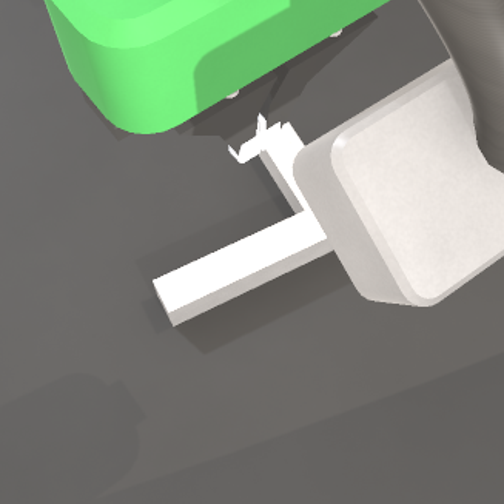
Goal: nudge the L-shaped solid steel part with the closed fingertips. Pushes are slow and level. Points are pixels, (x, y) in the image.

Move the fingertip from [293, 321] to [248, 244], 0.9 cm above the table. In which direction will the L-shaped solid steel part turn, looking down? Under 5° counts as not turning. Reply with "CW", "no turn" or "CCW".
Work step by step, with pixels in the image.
In the image, it goes mostly up.
The center of mass is at [270, 229].
The push's line passes left of the center of mass.
Pushing up, left of the center of mass, turns it clockwise.
Answer: CW
